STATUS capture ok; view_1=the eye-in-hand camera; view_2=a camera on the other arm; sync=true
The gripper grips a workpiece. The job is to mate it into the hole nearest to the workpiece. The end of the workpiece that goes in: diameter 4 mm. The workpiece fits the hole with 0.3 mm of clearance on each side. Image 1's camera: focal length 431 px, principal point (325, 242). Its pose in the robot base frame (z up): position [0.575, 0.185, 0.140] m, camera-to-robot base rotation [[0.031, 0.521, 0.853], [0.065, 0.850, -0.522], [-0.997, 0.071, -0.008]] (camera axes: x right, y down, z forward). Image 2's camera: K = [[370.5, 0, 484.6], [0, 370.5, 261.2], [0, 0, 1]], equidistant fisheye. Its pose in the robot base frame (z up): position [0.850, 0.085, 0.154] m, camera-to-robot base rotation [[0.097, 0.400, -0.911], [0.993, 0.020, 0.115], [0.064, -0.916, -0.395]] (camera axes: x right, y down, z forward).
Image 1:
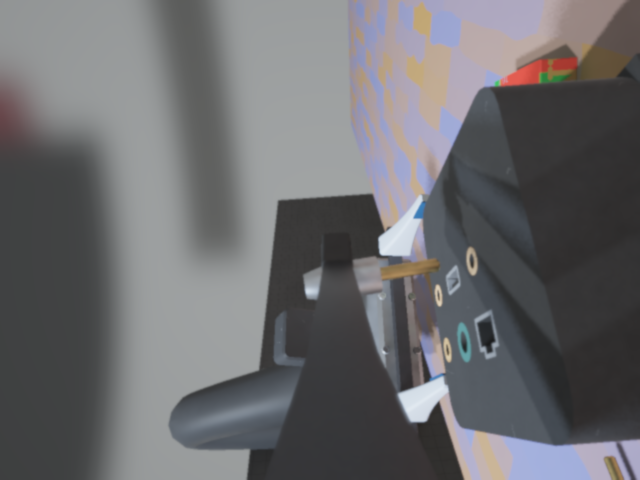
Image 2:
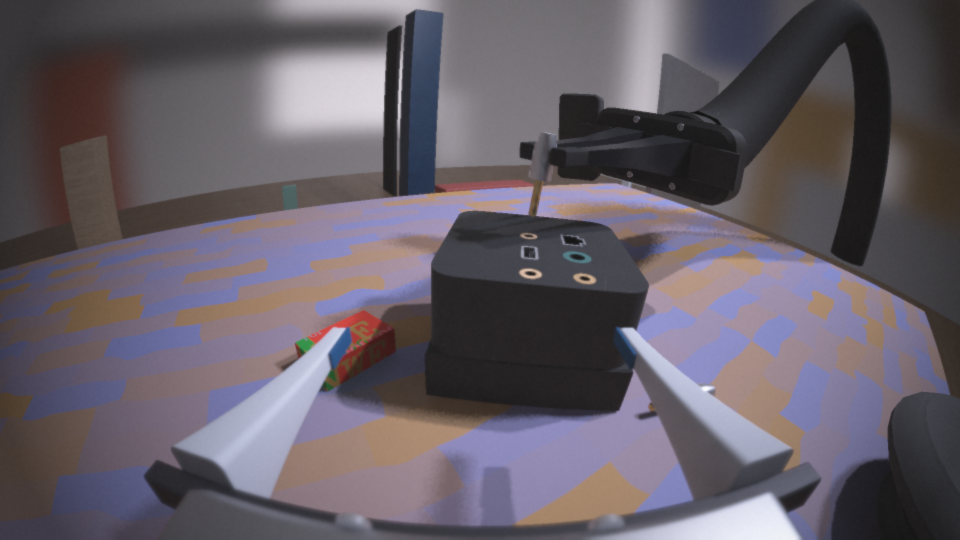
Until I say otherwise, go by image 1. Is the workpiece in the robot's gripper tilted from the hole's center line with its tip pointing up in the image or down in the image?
up
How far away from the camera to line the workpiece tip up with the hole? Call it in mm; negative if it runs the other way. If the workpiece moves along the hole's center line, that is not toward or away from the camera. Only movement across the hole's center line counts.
0.8
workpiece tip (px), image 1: (438, 264)
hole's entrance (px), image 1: (471, 261)
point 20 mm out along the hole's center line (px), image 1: (404, 265)
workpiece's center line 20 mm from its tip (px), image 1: (371, 275)
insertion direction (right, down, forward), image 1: [1.00, -0.07, 0.01]
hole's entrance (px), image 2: (528, 236)
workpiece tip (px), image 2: (532, 215)
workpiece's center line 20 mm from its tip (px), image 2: (540, 174)
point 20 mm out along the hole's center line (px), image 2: (533, 195)
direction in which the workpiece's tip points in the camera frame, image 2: [-0.16, 0.91, 0.39]
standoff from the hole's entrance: 10.1 mm
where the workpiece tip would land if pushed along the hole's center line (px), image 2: (529, 235)
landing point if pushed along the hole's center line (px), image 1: (472, 262)
